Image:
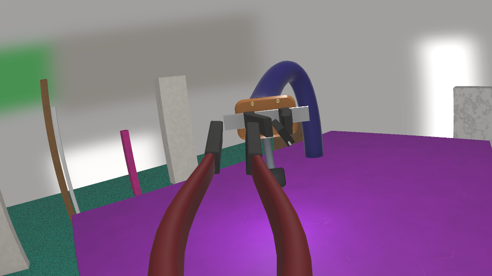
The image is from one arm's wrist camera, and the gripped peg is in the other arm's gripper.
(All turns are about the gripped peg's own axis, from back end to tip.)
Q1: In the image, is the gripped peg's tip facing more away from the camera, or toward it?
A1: toward

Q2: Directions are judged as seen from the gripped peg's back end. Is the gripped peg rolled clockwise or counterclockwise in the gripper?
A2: clockwise
